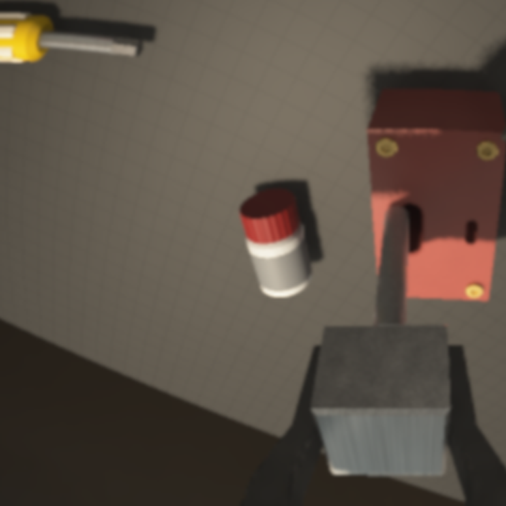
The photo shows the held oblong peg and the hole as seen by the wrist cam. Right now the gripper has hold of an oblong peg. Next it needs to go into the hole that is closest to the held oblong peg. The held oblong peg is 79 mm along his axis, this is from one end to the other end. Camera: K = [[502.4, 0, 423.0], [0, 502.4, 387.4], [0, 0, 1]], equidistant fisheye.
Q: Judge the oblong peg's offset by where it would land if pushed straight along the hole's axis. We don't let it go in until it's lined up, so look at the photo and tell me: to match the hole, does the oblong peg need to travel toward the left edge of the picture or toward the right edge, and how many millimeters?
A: Toward the right edge, 4.2 mm
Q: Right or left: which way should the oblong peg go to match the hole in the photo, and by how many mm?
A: Right, 4.2 mm
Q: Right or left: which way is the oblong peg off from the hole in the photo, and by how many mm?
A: Left, 4.2 mm
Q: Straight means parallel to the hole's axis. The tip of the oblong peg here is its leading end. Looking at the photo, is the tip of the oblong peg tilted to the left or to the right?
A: To the left.
